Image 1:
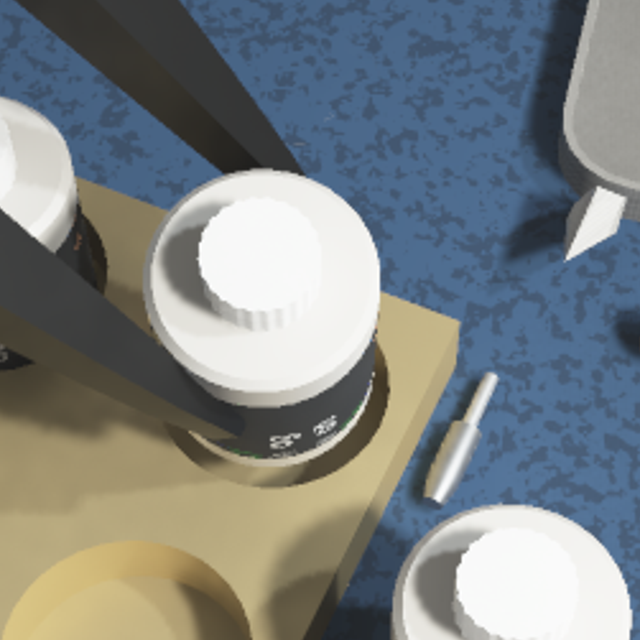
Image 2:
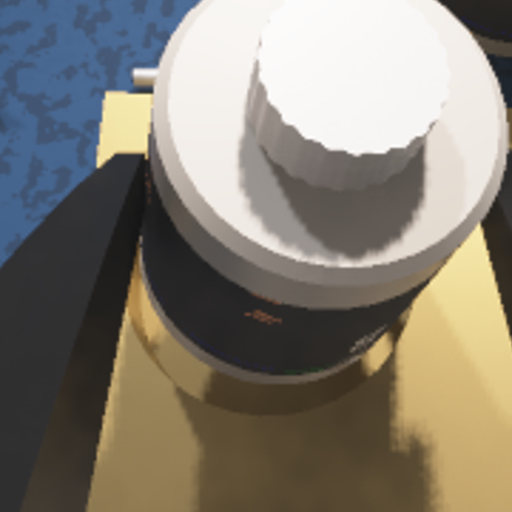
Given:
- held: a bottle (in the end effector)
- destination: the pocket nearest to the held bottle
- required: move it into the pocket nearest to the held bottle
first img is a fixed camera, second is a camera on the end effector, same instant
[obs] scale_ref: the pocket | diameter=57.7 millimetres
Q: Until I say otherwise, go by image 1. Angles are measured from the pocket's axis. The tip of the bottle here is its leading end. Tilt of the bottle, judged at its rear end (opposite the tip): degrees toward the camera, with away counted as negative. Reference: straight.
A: 13°
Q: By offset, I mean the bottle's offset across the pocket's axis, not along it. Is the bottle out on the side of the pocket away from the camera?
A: No
